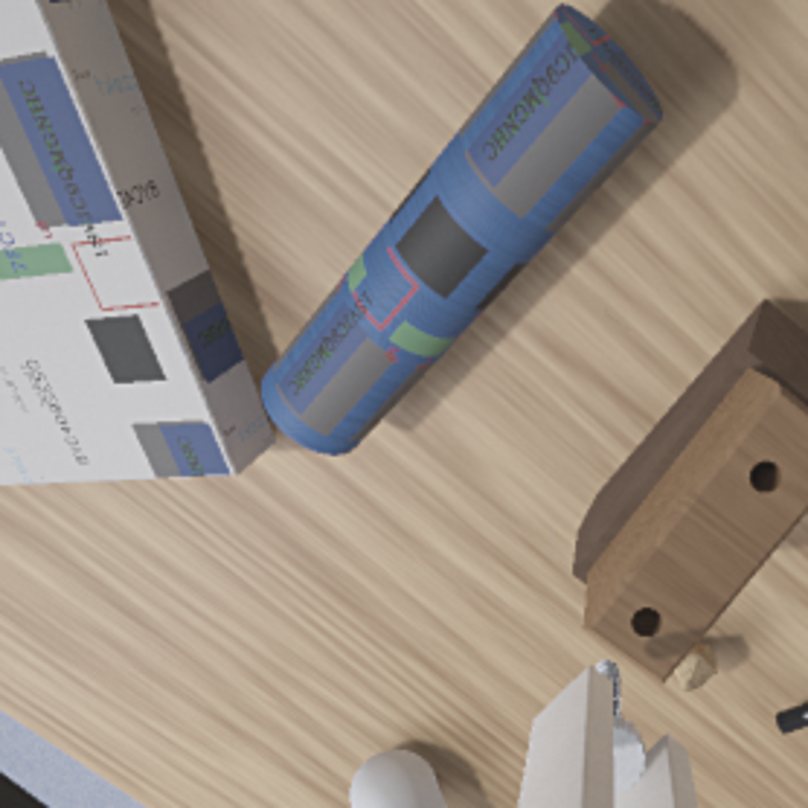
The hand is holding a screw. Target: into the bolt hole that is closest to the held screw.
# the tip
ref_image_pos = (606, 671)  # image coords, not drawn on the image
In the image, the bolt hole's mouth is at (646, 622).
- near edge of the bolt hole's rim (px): (646, 607)
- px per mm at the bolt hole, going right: 5.1
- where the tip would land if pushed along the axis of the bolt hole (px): (607, 657)
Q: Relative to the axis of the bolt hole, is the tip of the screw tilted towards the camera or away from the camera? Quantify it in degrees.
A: Hard to tell from this view: probably between 22° towards and 24° away. A closer look or another angle would help.
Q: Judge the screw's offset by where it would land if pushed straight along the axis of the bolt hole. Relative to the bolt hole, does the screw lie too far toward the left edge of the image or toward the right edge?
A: It lies too far toward the left edge.
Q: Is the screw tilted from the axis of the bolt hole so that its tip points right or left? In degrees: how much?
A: Unclear from this view: probably between 37° left and 7° right. I'd look again from closer, or from another side.
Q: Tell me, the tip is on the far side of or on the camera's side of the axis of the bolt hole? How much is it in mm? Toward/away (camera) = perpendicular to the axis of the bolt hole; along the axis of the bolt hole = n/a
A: 7.0 mm to the far side
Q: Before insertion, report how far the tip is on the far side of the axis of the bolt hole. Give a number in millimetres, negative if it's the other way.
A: +7.0
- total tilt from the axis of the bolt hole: 0°
